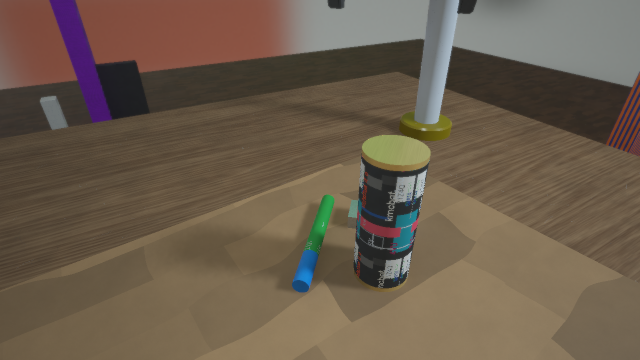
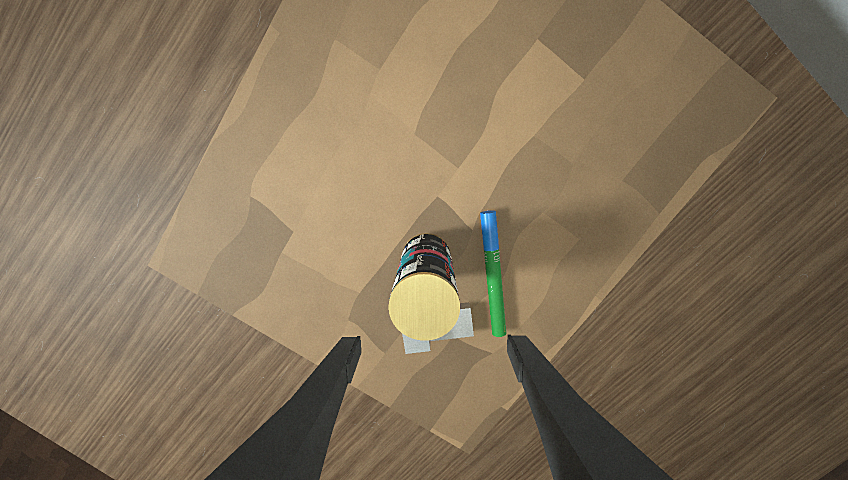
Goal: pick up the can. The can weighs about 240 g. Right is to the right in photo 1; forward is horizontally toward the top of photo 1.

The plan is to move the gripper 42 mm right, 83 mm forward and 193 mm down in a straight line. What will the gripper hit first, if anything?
Nothing
